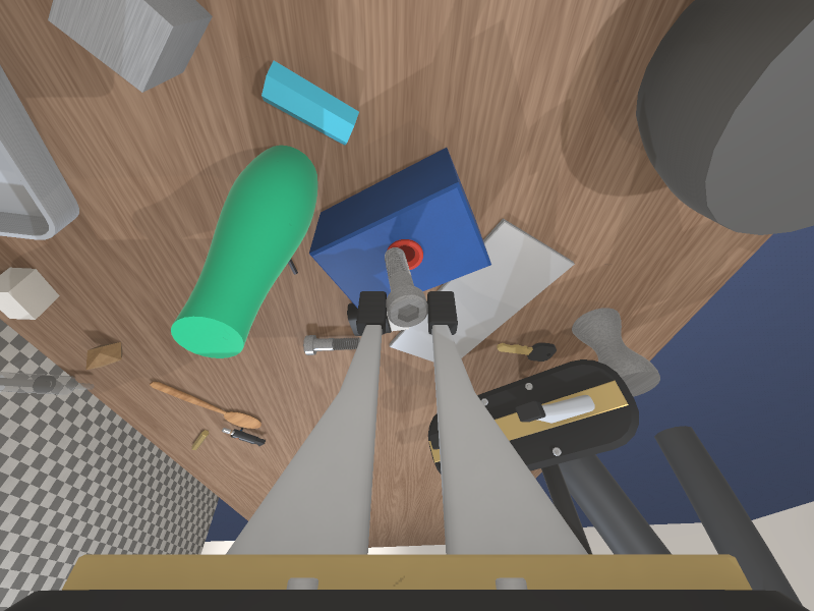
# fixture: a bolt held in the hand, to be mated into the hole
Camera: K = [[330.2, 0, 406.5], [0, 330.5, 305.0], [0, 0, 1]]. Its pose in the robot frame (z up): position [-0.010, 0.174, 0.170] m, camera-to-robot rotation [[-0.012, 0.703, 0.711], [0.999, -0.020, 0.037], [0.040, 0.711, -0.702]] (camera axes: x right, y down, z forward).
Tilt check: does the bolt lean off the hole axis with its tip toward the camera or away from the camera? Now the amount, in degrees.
Away, 6.6°

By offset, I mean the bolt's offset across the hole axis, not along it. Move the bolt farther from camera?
Yes

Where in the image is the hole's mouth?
(404, 256)

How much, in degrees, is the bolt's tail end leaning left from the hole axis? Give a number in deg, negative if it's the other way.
-6.5

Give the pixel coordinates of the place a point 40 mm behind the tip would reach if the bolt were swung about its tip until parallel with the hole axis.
(396, 319)

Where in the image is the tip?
(394, 256)

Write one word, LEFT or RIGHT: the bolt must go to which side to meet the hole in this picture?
RIGHT

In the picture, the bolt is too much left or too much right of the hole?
Too much left

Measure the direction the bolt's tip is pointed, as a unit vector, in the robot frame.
[0.12, -0.11, -0.99]

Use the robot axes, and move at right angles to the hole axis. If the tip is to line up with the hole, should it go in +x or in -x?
+x

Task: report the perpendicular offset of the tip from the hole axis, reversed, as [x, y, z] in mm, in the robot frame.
[2.9, 4.9, 0.0]

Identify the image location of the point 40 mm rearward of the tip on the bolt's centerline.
(407, 310)

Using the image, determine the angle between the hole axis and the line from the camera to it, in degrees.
37.0°

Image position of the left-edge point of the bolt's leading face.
(384, 257)

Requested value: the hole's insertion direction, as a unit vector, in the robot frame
[0.00, 0.00, -1.00]

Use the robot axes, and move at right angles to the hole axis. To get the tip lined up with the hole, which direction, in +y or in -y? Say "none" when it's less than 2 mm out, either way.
+y

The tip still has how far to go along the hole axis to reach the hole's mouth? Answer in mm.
3.4 mm

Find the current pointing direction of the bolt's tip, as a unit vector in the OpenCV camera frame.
[-0.15, -0.62, 0.77]

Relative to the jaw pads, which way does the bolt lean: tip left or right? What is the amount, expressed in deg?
Left, 8.7°

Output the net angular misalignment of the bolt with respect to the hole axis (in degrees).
9.3°
